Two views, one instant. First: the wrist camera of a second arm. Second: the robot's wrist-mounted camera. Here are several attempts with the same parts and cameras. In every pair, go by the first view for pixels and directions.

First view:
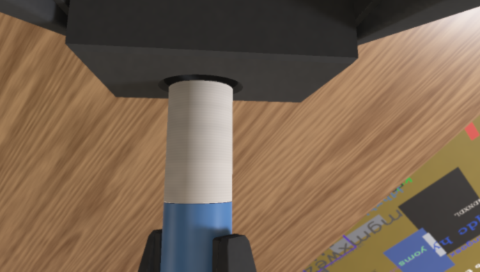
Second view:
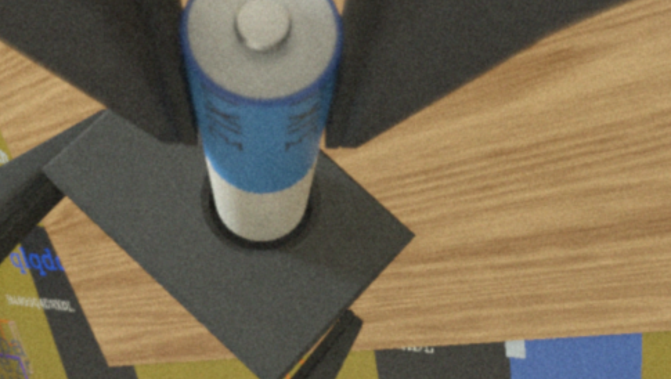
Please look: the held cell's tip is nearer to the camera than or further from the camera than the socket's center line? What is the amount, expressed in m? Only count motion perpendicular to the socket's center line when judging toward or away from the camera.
0.0000 m

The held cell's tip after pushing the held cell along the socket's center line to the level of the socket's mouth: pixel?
[201, 87]

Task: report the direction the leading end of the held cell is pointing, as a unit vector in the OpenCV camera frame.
[0.00, -0.98, 0.22]

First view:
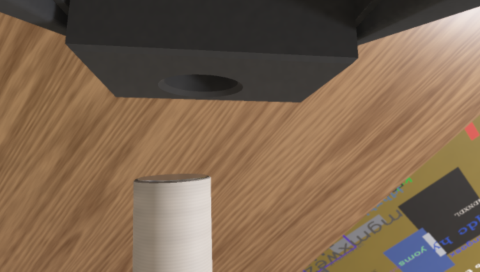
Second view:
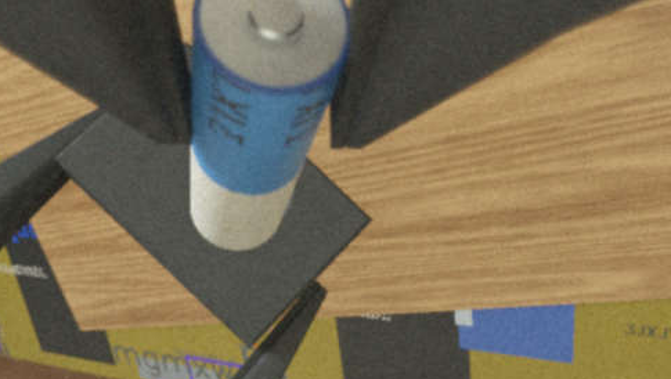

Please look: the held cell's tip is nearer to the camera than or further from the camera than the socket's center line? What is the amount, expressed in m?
nearer, 0.0075 m

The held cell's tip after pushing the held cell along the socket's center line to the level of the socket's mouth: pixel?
[177, 76]

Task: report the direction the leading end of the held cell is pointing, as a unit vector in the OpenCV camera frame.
[-0.03, -0.99, 0.11]

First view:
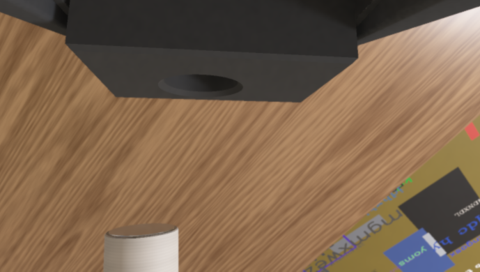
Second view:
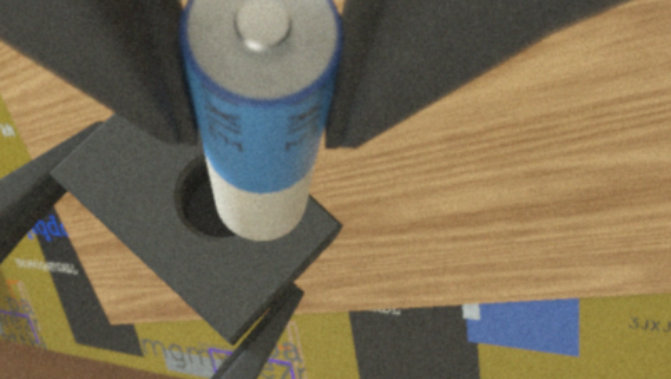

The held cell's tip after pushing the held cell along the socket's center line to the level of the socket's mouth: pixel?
[150, 85]

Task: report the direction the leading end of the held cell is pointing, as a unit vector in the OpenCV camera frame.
[-0.03, -0.99, 0.17]

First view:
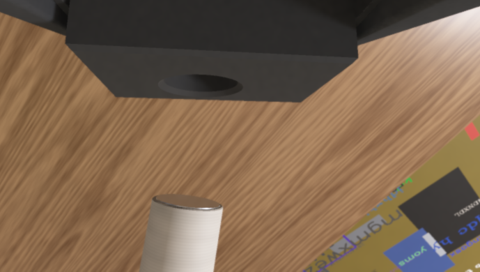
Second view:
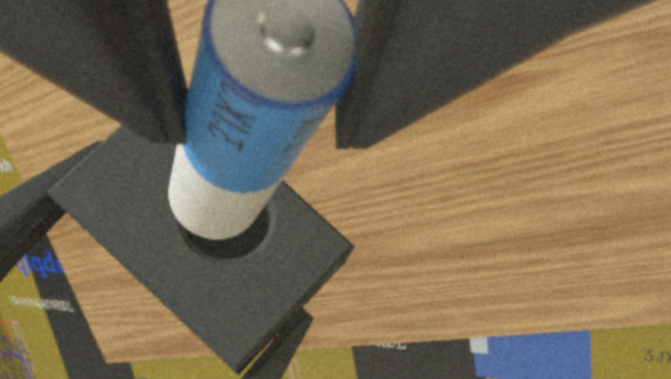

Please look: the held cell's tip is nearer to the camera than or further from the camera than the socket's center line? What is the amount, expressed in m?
nearer, 0.0030 m

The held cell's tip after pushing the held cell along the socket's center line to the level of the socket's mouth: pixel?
[192, 83]

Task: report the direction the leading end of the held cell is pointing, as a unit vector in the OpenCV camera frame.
[0.15, -0.98, 0.12]

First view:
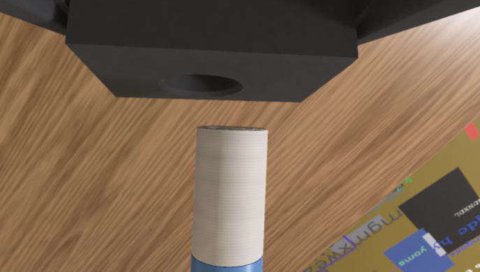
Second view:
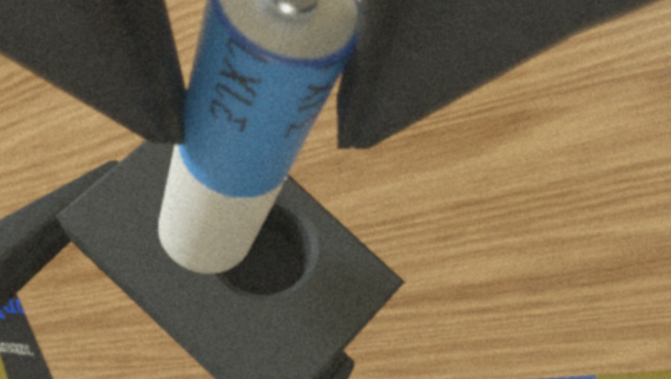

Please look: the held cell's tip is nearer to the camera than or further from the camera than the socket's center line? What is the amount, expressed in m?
nearer, 0.0070 m

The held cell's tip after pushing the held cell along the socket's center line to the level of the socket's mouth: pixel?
[232, 78]

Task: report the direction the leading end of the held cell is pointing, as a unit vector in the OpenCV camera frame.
[0.04, -1.00, 0.03]
